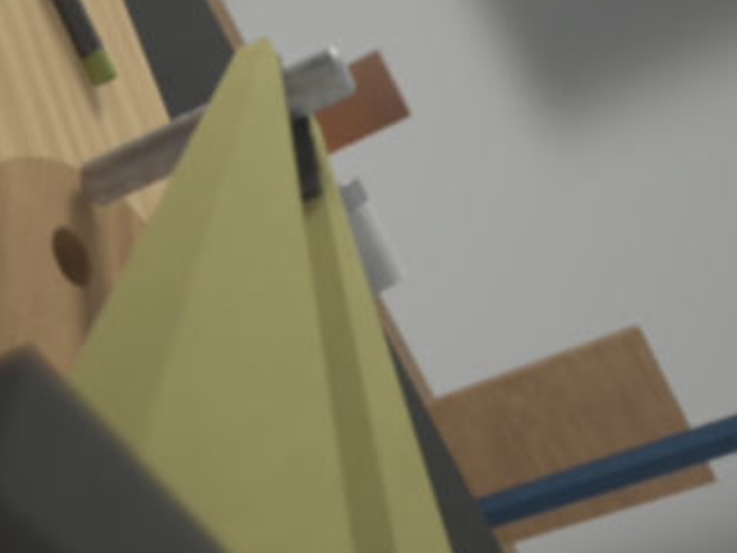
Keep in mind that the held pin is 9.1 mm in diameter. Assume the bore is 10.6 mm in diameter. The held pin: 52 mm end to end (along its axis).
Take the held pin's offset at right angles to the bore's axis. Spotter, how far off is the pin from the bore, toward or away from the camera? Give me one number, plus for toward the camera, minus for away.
-12.9 mm

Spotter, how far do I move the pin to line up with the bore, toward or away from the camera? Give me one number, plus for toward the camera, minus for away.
+12.9 mm

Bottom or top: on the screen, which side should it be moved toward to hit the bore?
bottom

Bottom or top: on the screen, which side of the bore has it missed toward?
top

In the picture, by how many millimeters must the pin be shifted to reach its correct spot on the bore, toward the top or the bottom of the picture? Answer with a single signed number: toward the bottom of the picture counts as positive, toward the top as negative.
+9.8 mm

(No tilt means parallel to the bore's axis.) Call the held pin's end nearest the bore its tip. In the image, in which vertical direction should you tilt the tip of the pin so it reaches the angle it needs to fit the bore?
Down
